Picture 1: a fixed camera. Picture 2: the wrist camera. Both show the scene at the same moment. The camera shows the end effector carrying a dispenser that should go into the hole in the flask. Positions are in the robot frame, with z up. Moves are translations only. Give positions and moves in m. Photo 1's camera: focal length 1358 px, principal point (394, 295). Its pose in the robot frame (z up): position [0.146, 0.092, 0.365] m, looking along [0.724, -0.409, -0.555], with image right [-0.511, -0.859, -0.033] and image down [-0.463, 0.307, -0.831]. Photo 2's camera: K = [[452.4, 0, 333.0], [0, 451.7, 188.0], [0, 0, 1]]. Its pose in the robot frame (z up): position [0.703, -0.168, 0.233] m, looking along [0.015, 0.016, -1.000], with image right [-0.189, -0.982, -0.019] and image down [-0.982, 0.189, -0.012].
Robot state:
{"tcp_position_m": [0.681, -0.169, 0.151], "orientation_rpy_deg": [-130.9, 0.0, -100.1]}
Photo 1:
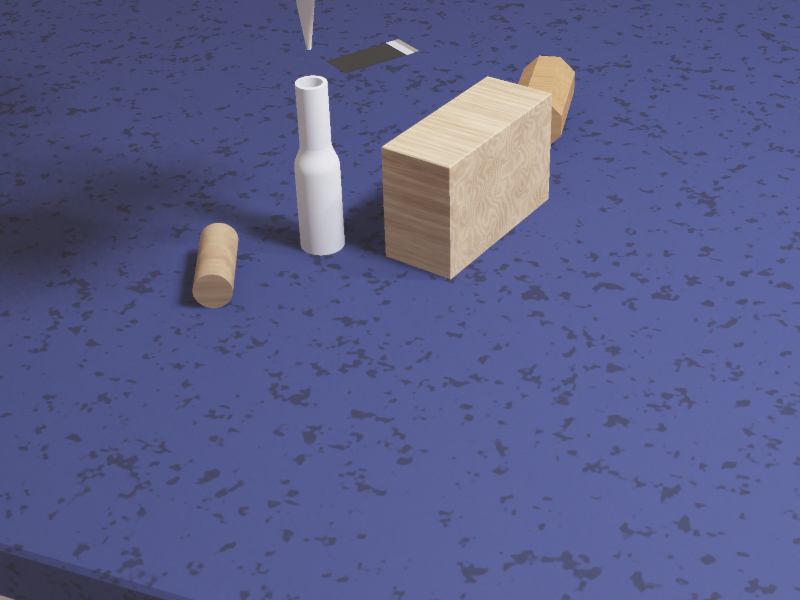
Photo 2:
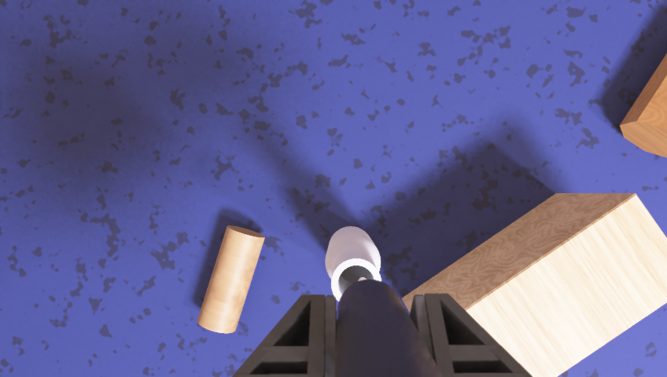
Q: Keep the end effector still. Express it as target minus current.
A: [0.000, 0.000, 0.000]

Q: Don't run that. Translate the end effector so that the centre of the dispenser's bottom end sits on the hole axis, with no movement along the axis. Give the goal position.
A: [0.678, -0.167, 0.151]

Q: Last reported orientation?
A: [-130.9, 0.0, -100.1]
